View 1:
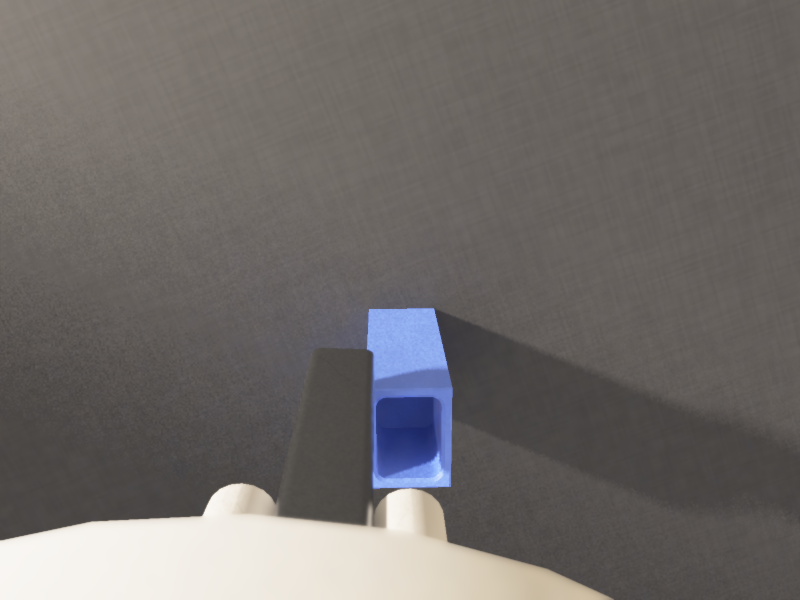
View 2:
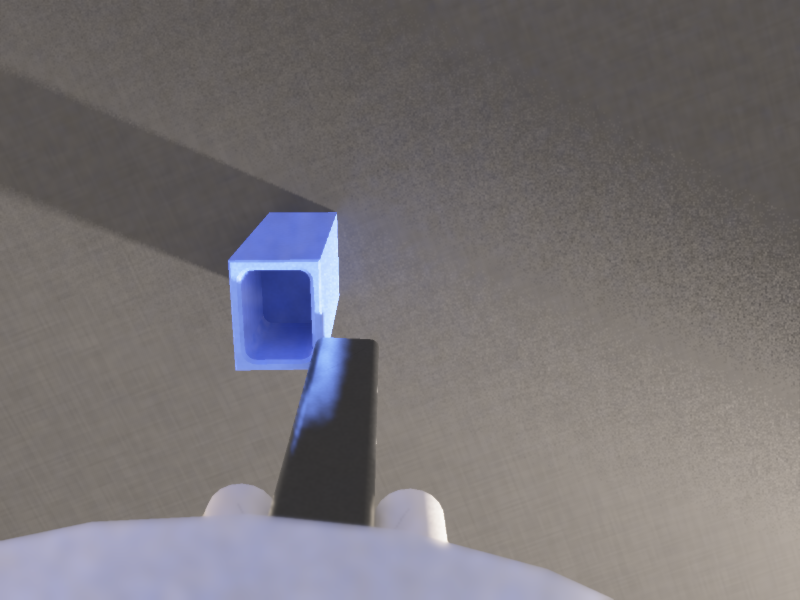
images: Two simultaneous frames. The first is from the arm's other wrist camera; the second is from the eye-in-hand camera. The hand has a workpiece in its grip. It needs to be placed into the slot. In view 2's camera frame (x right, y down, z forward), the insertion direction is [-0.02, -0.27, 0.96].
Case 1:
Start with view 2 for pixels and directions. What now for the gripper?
Turn the workpiece 3° counterclockwise, as seen from its tail end. Move the workpiece 16.6 mm left and 8.3 mm towards the camera. Then guide it straight in.
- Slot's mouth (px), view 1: (409, 439)
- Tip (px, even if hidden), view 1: (341, 388)
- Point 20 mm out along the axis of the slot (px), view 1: (412, 488)
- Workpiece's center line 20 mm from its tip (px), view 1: (337, 432)
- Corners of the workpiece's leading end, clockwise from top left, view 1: (314, 349), (371, 351), (368, 425), (313, 424)
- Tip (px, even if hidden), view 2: (346, 378)
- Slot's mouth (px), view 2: (276, 316)
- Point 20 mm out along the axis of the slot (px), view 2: (261, 350)
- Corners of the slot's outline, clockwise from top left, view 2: (239, 271), (309, 270), (312, 360), (244, 361)
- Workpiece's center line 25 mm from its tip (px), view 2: (338, 432)
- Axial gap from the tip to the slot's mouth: 1.9 mm
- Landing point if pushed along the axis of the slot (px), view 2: (346, 375)
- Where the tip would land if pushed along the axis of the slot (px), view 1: (342, 384)
